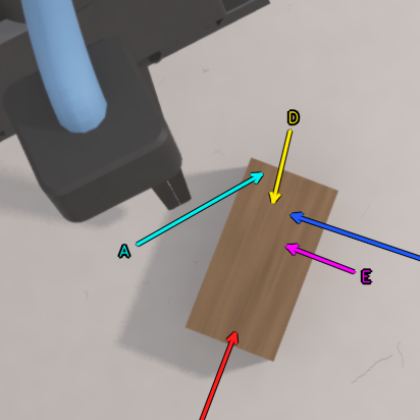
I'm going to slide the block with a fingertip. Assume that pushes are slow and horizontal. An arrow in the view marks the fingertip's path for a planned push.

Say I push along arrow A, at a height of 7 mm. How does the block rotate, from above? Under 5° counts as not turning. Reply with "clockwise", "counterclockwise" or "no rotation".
clockwise
